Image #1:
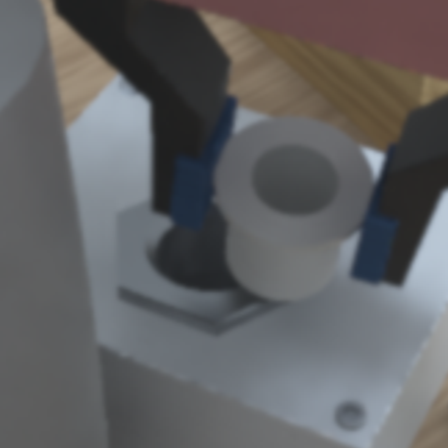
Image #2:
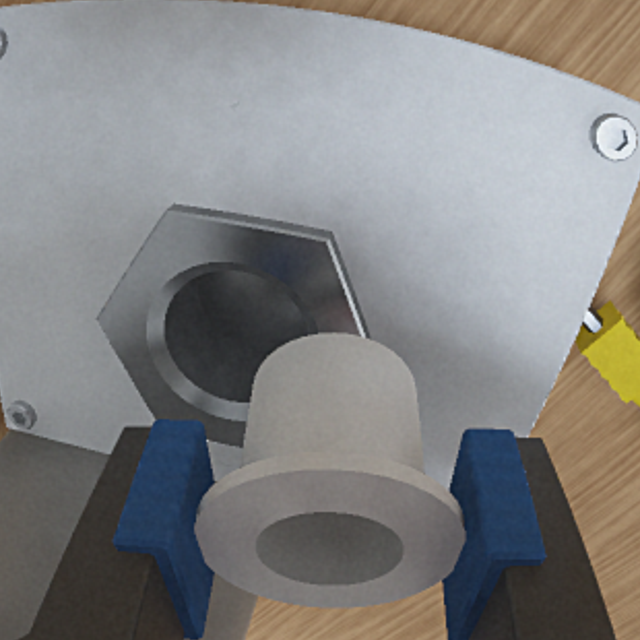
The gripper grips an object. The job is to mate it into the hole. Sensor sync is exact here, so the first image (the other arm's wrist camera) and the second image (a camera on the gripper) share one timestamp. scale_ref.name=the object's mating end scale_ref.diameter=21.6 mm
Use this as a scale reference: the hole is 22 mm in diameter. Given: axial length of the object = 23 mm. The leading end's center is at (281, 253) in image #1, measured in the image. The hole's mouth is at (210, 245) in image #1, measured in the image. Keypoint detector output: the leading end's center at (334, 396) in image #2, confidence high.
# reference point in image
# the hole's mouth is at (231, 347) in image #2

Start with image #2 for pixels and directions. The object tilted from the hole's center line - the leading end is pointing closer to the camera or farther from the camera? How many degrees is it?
Closer, 8 degrees
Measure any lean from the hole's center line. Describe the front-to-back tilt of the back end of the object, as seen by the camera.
Leaning away from the camera
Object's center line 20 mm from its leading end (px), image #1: (293, 191)
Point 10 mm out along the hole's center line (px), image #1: (210, 208)
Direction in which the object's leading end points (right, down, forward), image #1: [-0.07, 0.56, 0.83]
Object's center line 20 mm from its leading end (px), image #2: (330, 525)
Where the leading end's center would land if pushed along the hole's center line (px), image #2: (339, 375)
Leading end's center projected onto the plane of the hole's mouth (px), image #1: (280, 273)
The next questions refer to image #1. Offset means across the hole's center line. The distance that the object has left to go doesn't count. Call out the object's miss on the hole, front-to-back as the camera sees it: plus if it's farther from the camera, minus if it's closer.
-7 mm
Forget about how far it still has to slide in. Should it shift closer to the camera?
No
